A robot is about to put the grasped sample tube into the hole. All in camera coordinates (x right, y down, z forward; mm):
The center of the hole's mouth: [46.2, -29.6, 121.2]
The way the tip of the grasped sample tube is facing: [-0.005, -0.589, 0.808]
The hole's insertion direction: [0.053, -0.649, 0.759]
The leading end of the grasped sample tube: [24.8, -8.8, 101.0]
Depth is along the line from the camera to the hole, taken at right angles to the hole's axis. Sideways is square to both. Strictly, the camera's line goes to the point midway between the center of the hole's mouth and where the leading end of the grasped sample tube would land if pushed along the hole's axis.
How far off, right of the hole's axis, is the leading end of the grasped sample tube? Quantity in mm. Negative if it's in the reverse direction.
-18.7

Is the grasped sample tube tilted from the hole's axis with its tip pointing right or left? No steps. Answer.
Left

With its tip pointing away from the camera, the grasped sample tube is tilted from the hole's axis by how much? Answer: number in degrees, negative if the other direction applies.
2.4
